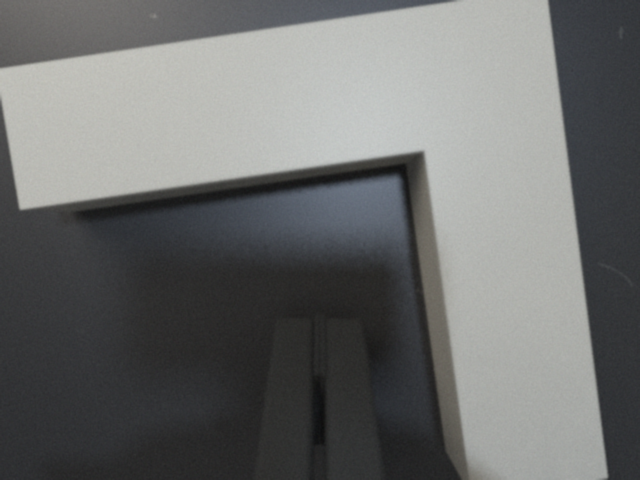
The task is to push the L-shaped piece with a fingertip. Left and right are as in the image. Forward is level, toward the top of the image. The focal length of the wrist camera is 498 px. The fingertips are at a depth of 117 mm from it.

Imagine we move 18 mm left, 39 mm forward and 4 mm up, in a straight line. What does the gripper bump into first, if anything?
The L-shaped piece

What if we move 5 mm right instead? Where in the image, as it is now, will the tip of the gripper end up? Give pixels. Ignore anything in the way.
(342, 347)

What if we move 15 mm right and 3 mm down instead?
(379, 342)

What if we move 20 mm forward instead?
(319, 263)
